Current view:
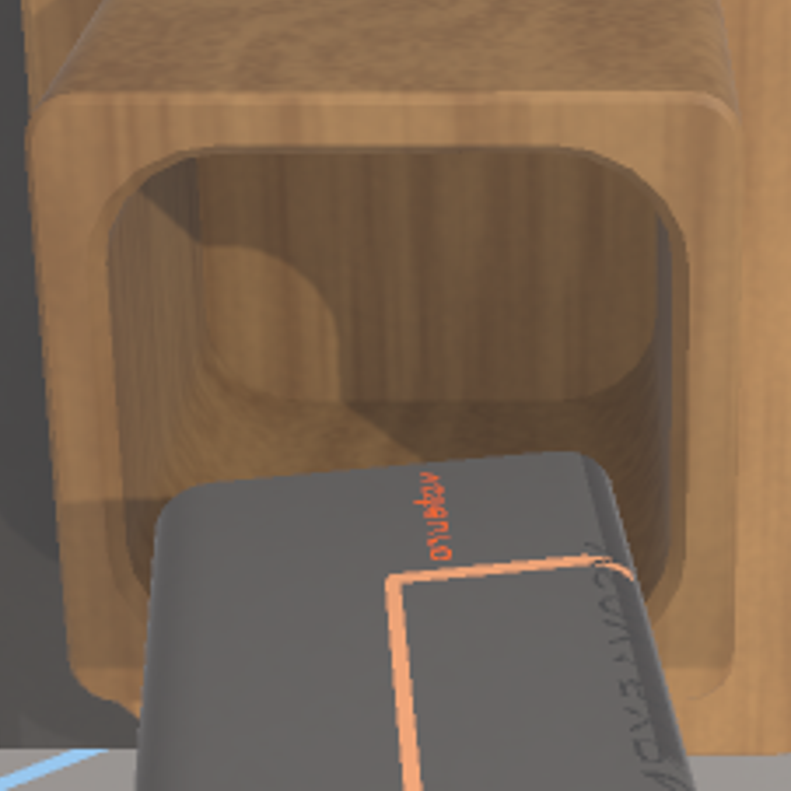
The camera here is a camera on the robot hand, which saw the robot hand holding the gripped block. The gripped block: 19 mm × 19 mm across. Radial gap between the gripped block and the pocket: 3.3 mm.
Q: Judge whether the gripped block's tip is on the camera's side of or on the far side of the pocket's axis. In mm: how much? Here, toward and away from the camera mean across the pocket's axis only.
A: far side, 6.1 mm
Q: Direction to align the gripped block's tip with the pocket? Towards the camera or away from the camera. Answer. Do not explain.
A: towards
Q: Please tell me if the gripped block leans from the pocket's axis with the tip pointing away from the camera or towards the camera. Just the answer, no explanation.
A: away
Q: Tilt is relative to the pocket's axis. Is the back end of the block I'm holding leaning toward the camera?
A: Yes.
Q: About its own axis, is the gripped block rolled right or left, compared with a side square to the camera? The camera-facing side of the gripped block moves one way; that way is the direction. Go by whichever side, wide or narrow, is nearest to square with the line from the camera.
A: right
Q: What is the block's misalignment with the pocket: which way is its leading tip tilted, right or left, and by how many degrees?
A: Left, 9 degrees
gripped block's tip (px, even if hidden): (391, 652)
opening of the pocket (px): (392, 415)
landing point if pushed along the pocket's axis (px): (407, 533)
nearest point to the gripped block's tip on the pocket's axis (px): (374, 526)
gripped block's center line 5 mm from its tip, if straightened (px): (379, 737)
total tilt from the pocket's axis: 9°
